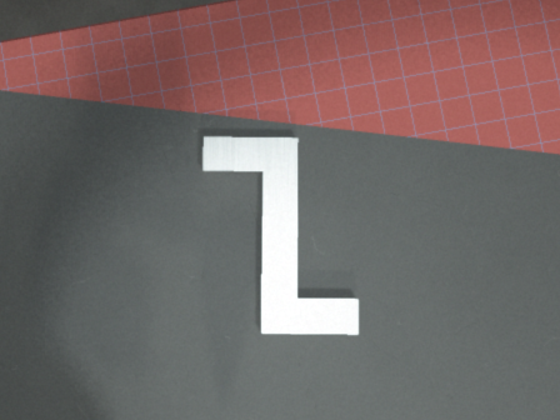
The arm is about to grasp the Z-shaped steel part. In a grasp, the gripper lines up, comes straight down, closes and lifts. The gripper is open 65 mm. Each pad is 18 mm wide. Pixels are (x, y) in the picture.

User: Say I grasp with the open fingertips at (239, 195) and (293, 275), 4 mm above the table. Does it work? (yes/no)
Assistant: no
